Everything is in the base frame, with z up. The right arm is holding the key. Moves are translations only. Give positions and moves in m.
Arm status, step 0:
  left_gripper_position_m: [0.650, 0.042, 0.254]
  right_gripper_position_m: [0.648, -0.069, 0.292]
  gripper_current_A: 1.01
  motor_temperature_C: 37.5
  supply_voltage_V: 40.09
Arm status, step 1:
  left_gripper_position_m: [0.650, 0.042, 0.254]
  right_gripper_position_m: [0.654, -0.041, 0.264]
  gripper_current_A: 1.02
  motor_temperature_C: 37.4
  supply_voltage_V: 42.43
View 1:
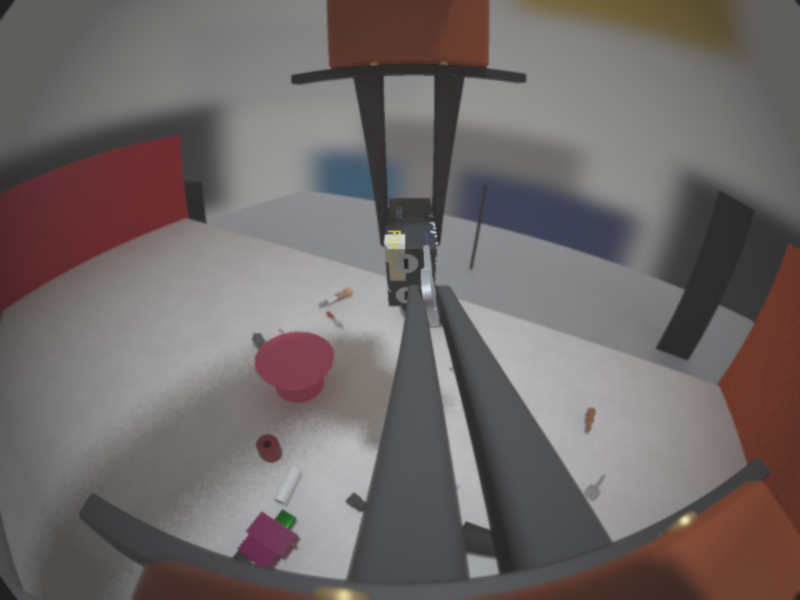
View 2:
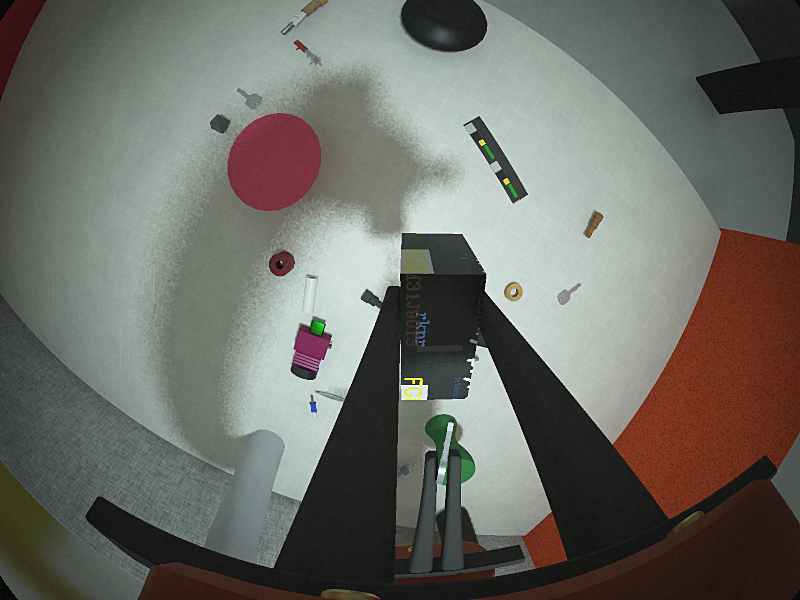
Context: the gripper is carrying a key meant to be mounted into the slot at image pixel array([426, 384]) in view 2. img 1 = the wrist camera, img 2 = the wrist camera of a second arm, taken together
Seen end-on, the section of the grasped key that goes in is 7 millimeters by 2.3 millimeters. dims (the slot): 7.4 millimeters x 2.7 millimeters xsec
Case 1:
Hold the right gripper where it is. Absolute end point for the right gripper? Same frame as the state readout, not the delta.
[0.654, -0.041, 0.264]

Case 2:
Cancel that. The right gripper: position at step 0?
[0.648, -0.069, 0.292]
